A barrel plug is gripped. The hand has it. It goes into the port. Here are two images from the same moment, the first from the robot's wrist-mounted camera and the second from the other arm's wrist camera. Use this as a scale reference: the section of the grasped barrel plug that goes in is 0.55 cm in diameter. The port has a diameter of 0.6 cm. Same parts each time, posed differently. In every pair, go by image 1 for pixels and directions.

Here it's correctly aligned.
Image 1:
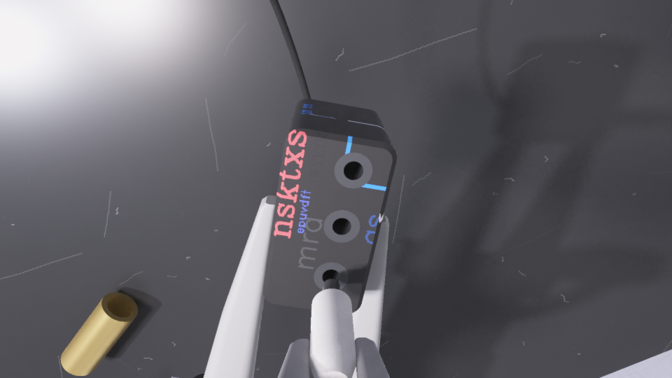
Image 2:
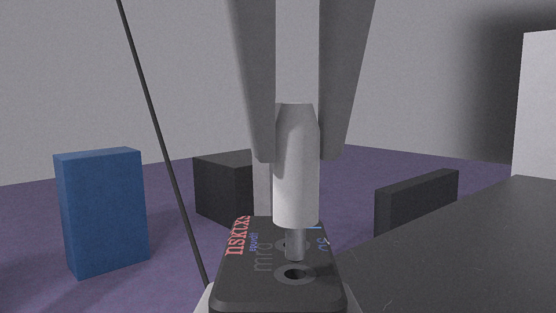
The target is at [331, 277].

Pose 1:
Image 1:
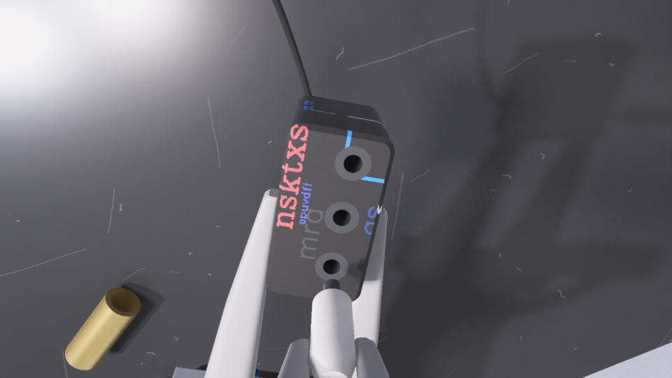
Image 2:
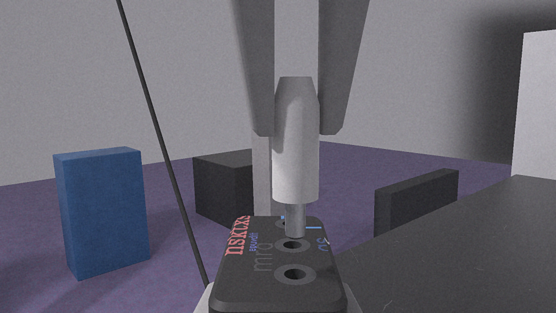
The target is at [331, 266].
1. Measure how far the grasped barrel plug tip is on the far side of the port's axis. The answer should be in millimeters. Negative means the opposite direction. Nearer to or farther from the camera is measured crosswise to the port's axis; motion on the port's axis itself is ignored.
0

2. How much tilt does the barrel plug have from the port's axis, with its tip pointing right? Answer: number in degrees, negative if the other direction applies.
+0.4

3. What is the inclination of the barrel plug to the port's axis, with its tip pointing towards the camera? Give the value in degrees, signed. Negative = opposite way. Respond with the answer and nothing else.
0.0

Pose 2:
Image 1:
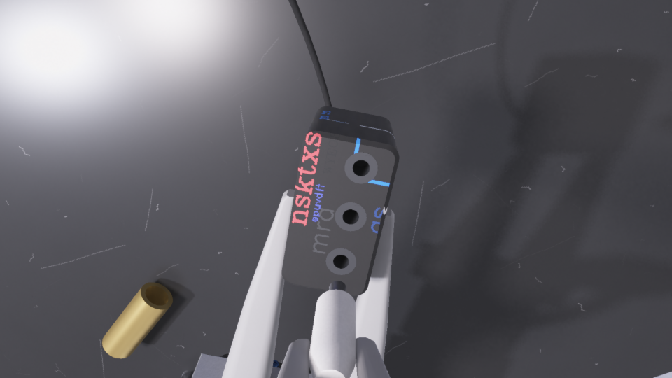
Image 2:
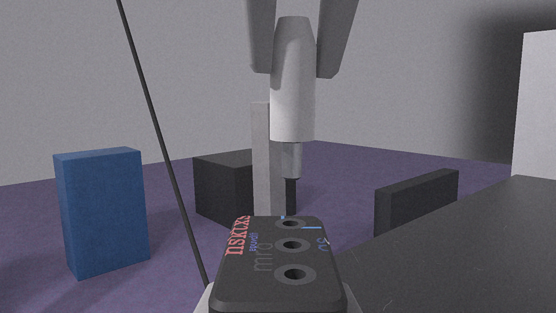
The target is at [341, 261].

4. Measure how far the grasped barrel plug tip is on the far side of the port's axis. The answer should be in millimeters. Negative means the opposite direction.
-5

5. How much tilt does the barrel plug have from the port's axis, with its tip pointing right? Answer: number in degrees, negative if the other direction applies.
-0.3

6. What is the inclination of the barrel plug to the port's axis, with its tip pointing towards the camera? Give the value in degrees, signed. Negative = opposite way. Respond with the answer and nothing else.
-0.4

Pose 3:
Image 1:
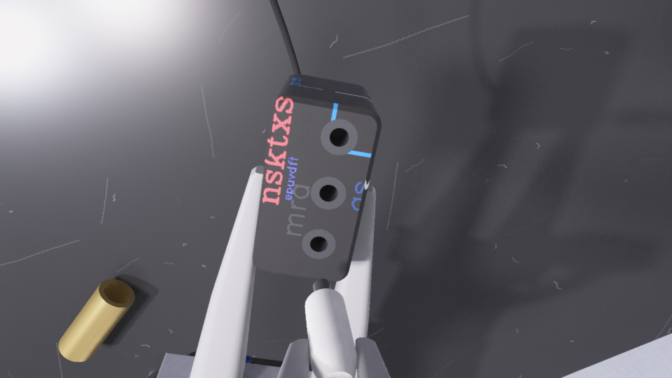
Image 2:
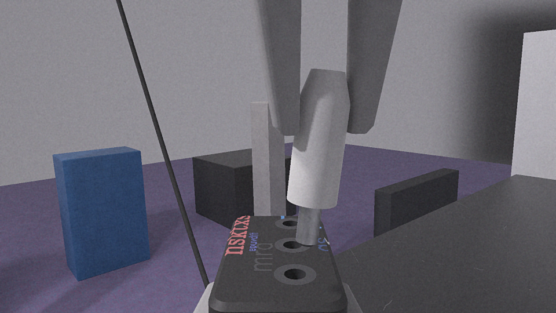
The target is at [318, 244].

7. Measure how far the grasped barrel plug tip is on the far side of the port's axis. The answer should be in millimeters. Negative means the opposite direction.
+8

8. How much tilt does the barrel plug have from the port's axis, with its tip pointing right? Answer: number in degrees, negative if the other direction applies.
-6.0

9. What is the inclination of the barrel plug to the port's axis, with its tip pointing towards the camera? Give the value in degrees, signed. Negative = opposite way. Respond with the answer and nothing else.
+0.4

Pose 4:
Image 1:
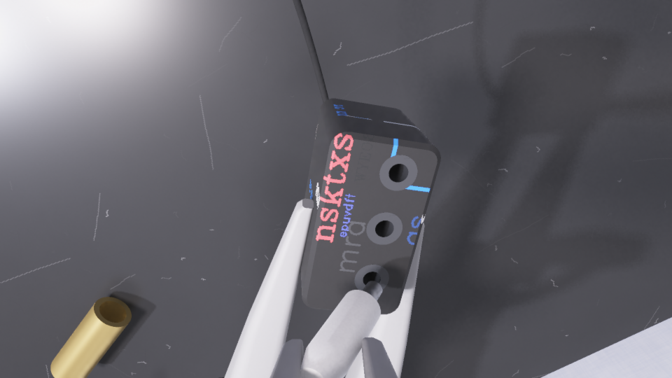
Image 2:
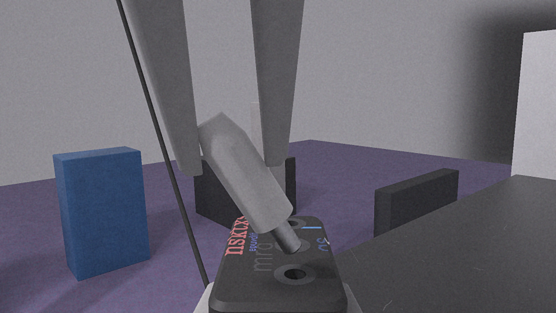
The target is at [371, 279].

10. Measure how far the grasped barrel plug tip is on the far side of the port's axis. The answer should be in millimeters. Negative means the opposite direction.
-1

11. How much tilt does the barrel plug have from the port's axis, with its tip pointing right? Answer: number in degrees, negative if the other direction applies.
+30.3
